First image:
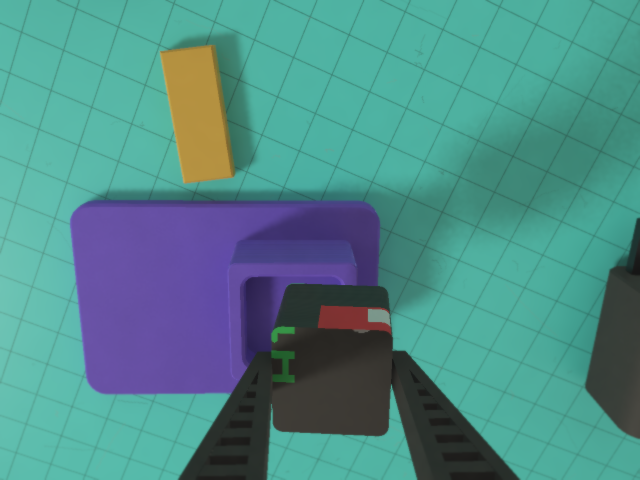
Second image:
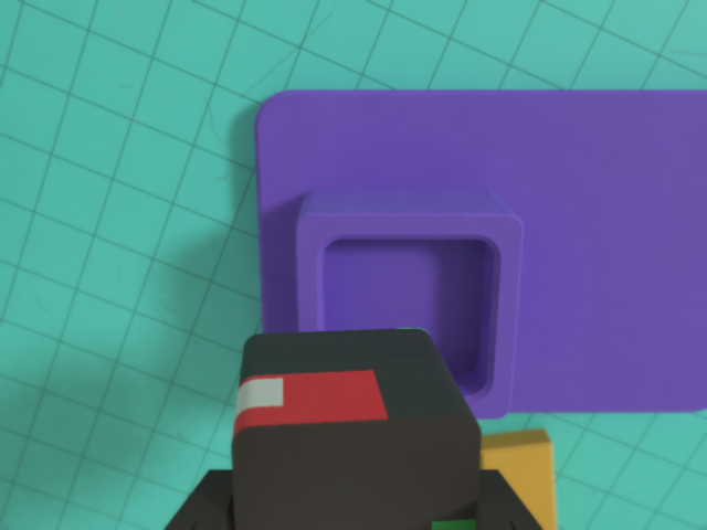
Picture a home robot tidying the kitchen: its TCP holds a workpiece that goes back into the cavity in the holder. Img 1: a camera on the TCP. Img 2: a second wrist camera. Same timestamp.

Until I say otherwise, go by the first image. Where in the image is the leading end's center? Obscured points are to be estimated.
x=335, y=332

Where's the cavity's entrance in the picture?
x=292, y=323

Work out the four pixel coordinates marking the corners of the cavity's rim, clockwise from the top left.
x=242, y=277, x=342, y=277, x=340, y=366, x=245, y=367

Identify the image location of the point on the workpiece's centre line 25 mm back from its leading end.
x=331, y=380

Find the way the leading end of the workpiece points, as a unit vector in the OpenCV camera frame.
[0.06, -0.30, 0.95]

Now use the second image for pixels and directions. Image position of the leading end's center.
x=339, y=416

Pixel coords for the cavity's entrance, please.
x=407, y=322

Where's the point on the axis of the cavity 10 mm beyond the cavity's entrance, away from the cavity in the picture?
x=411, y=345

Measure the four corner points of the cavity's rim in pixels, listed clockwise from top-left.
x=321, y=240, x=496, y=240, x=486, y=398, x=323, y=398

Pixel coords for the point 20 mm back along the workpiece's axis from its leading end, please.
x=352, y=497

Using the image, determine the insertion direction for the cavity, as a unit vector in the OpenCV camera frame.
[0.00, -0.29, 0.96]

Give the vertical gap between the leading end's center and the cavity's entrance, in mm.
20.5 mm

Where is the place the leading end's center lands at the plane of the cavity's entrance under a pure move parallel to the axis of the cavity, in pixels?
x=341, y=358

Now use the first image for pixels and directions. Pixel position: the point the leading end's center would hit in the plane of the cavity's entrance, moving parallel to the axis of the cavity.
x=331, y=302

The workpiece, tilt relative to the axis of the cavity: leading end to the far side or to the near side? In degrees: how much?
0 deg

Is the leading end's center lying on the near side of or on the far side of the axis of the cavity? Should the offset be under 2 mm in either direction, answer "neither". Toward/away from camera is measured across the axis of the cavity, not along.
Near side

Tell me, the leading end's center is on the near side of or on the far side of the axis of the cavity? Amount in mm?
Near side, 5.9 mm

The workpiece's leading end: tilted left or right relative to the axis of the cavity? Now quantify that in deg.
Right, 6 deg

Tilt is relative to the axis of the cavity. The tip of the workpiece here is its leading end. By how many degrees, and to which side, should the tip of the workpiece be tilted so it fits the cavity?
6° to the left
